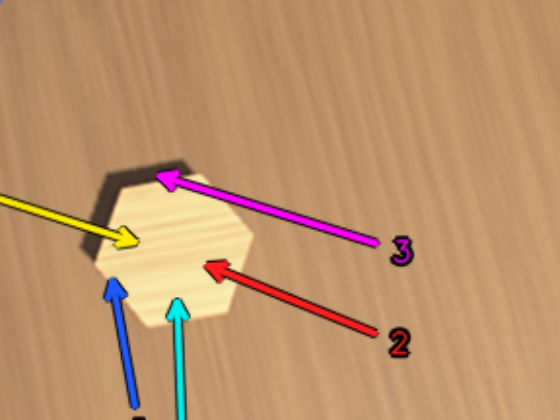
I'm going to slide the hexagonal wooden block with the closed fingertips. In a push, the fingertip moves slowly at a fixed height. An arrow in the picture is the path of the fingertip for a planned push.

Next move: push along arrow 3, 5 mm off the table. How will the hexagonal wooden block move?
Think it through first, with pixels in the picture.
The push goes from [375, 243] to [159, 175].
In the picture, it goes mostly left.
The center of mass is at [175, 252].
The push's line passes above the center of mass.
Pushing left, above the center of mass, turns it counterclockwise.
Answer: It slides, and turns counterclockwise by about 55° (seen from above).
